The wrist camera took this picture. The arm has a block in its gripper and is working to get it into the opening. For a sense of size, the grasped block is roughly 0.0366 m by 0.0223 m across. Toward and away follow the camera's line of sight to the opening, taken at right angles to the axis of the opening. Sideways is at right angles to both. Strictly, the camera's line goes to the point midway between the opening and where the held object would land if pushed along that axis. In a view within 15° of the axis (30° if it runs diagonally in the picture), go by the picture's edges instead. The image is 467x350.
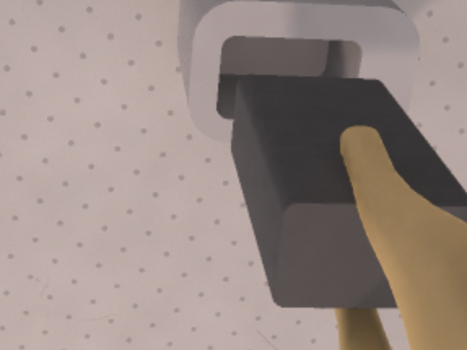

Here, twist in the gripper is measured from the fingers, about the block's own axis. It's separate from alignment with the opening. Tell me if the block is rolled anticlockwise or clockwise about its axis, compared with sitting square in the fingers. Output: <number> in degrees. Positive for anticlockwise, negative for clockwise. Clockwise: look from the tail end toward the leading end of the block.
-3
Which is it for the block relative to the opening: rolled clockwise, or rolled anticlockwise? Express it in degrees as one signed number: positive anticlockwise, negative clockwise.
0
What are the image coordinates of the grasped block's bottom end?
(306, 118)
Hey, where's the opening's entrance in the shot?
(288, 80)
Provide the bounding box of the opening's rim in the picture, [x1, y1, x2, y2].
[215, 35, 364, 123]
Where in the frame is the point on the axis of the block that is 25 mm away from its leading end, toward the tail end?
(329, 163)
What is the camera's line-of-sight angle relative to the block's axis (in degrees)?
26
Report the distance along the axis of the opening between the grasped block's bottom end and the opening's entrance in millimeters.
25.3 mm
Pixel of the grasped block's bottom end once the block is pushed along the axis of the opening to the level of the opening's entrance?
(288, 81)
